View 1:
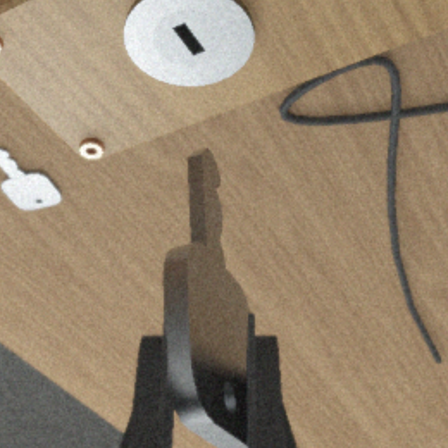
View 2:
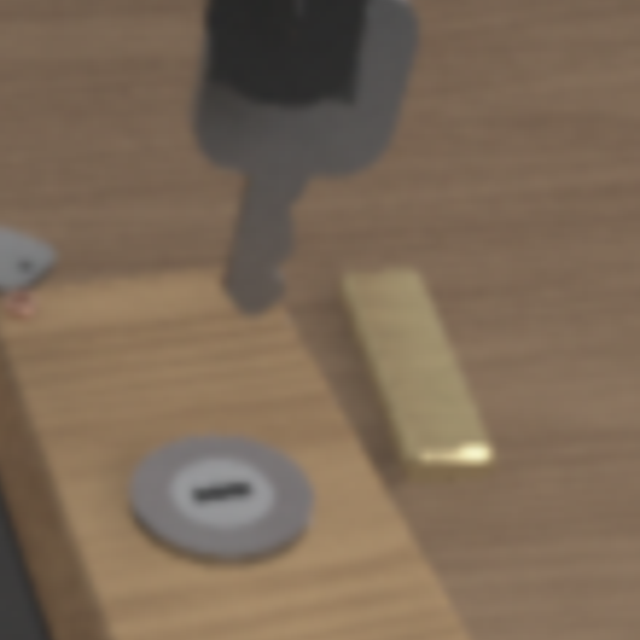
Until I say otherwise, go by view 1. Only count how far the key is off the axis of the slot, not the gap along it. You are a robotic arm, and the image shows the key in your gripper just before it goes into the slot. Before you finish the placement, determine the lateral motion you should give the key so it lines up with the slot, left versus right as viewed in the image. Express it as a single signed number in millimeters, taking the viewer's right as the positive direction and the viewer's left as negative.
-3.4 mm
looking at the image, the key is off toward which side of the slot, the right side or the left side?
the right side
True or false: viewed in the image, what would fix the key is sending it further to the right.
False
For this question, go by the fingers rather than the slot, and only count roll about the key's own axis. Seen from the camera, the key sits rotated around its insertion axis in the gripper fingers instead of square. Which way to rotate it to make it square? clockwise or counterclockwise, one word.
clockwise
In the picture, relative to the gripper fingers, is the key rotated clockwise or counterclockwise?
It's rotated counterclockwise.
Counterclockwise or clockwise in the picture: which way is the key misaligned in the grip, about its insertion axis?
counterclockwise
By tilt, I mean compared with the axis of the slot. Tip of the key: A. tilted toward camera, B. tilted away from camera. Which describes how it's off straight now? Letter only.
A
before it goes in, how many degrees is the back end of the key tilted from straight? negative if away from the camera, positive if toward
-6°
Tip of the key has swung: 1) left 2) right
1
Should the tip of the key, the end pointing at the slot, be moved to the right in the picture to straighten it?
Yes
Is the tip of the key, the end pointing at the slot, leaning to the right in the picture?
No
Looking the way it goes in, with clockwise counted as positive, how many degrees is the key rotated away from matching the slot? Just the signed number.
+6
